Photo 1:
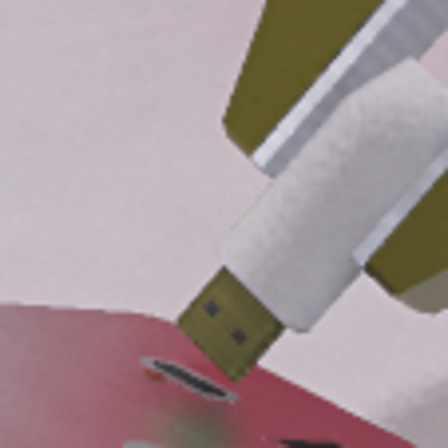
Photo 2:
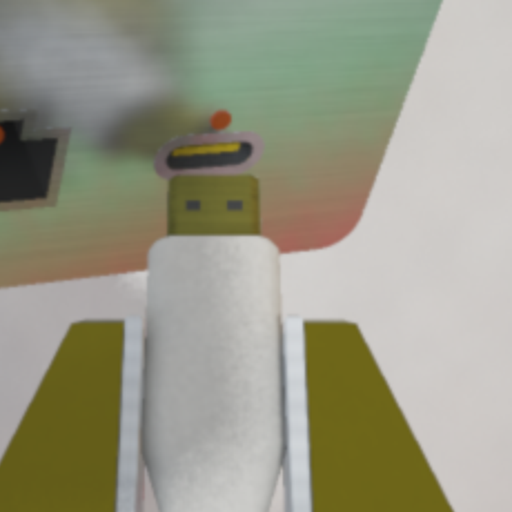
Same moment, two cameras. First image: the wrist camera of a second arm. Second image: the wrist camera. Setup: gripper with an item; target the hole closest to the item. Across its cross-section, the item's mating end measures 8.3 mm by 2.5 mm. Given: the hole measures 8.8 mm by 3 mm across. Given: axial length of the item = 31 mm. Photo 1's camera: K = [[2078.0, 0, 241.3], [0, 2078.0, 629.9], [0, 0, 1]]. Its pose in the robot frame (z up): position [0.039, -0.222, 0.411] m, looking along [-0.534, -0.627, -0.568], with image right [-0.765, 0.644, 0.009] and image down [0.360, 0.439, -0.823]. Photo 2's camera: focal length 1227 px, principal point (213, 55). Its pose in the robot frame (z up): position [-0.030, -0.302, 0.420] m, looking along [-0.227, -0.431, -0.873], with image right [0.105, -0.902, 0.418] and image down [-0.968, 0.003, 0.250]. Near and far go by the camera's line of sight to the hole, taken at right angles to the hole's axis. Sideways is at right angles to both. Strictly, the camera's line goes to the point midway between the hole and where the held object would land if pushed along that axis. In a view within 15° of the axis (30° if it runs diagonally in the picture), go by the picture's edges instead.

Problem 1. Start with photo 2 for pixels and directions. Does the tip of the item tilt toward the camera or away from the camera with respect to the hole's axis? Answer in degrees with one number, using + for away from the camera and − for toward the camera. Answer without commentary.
-6
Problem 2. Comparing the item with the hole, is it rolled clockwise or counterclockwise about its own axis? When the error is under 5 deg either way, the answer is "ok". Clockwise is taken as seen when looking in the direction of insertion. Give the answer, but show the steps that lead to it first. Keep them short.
Across its tip, its midline runs from (168, 180) to (259, 180)
Matched to the hole, that would run from (169, 173) to (257, 186)
So it's rolled about 16° counterclockwise
Answer: Counterclockwise
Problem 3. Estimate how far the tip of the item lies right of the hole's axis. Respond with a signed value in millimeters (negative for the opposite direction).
-0.8
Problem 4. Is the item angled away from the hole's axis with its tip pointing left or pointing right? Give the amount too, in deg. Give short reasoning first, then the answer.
Tip at (213, 180)
20 mm back along its center line: (213, 393)
If it were straight, that would be at (307, 346)
The difference has a component of 106.1 px left
At about 12.67 px/mm, that's 106.1 / 12.67 = 8.4 mm
Its rear end leans asin(8.4 / 20) = 25° that way, so its tip points right
Answer: Right, 25 deg
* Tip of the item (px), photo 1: (205, 352)
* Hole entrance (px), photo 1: (188, 379)
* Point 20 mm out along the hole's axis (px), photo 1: (250, 159)
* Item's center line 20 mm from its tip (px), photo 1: (357, 180)
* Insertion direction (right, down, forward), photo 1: [-0.27, 0.90, 0.33]
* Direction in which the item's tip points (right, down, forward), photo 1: [-0.66, 0.71, 0.24]
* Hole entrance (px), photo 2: (209, 155)
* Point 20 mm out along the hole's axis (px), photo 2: (301, 315)
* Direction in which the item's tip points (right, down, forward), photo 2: [0.00, -0.79, 0.61]
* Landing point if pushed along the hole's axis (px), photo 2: (203, 161)
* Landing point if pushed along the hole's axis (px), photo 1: (197, 381)
